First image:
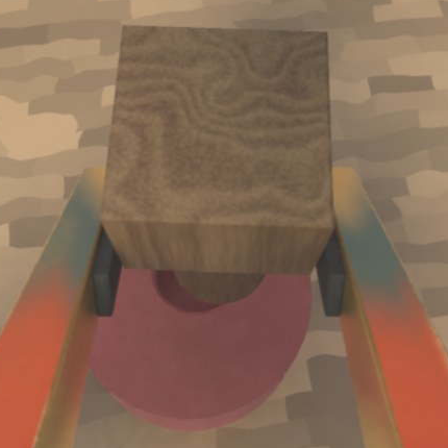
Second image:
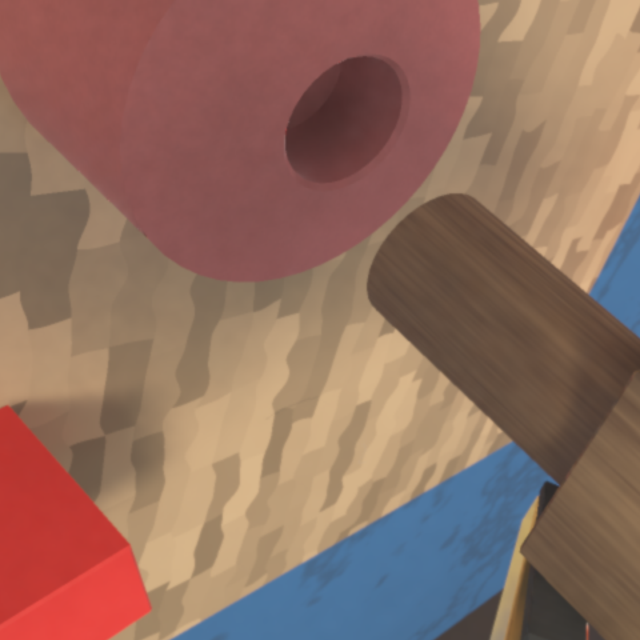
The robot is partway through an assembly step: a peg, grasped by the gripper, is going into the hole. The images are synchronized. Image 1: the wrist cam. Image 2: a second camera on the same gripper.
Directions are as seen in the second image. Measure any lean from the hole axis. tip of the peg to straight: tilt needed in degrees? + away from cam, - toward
-3°

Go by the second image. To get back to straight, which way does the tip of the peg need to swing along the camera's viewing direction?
Toward the camera

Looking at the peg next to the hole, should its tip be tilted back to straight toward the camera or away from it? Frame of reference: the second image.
Its tip should be tilted back toward the camera.

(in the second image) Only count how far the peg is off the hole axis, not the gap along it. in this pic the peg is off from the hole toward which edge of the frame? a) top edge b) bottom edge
b

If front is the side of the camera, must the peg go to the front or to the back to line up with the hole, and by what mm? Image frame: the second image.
To the back, 2.2 mm.

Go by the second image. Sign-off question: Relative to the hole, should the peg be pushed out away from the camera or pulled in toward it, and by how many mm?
Out away from the camera, 2.2 mm

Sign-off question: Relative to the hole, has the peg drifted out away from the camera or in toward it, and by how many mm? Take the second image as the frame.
In toward the camera, 2.2 mm
